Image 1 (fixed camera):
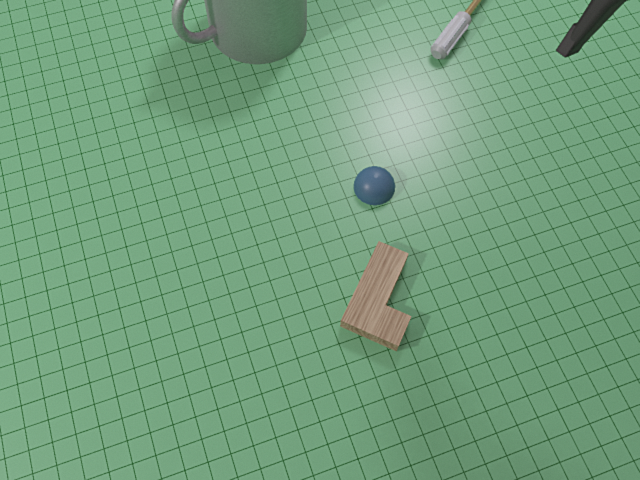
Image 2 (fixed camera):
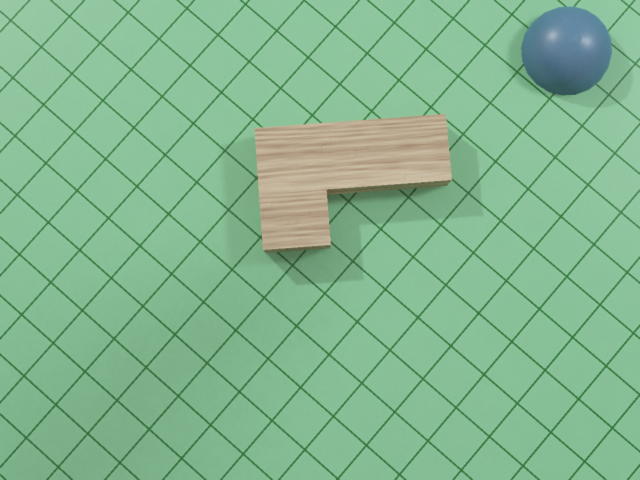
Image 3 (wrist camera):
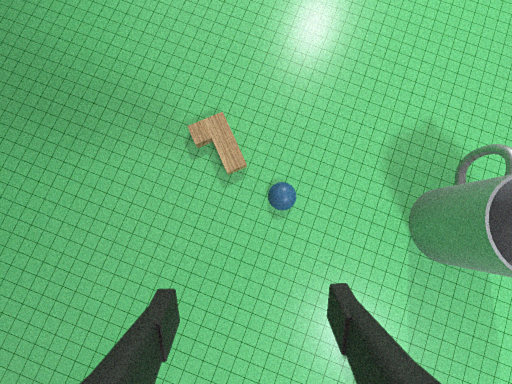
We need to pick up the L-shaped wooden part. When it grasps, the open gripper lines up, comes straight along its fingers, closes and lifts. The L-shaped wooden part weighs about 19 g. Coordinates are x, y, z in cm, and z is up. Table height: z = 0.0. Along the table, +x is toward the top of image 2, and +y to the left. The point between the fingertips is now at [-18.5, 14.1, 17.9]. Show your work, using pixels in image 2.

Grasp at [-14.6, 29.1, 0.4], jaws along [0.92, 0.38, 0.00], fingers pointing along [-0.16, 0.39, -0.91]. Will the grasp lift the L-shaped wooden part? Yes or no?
Open fingertips: [284, 19] and [349, 173]
Their height above the table: 0.4 cm
Way in: a finger hits the L-shaped wooden part at [391, 172].
Answer: No
